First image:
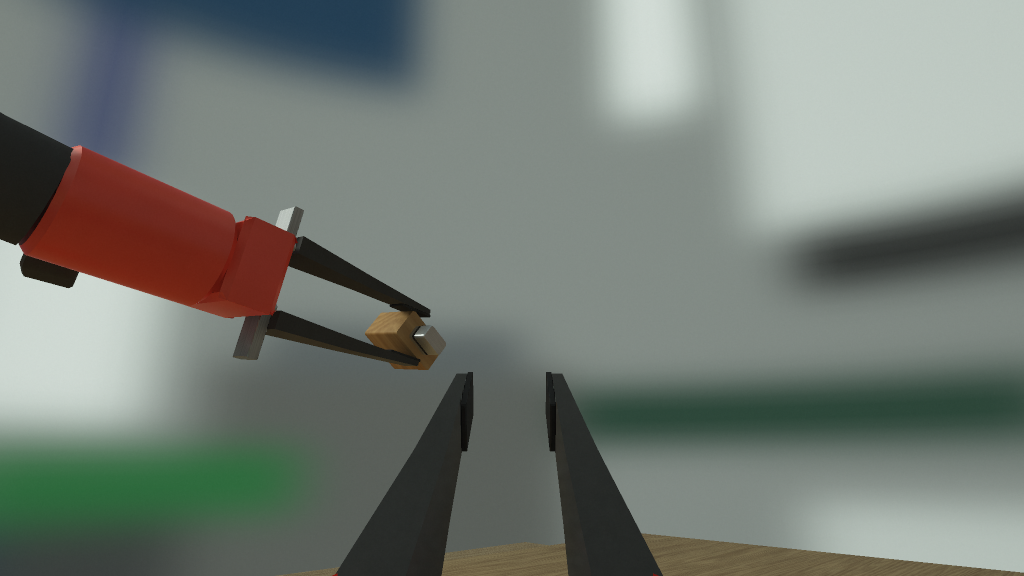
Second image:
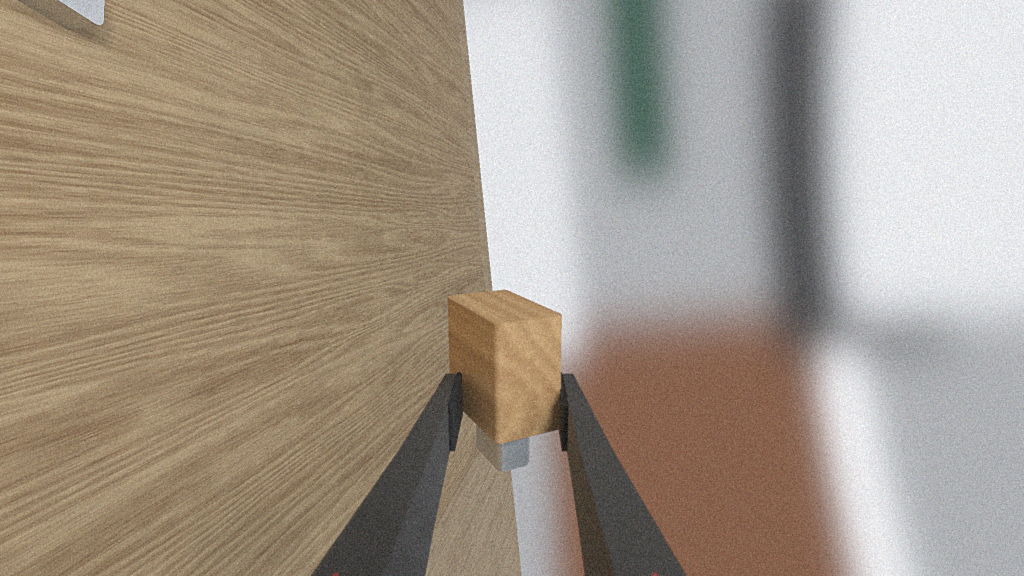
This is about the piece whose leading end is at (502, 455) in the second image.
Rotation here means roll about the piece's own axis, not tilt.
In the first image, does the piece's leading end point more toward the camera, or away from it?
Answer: toward
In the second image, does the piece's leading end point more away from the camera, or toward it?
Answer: away
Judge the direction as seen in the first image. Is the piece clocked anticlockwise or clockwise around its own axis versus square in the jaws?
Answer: clockwise
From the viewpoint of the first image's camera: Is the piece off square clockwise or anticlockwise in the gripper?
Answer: clockwise
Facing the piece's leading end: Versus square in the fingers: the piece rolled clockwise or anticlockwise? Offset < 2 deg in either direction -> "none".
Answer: clockwise
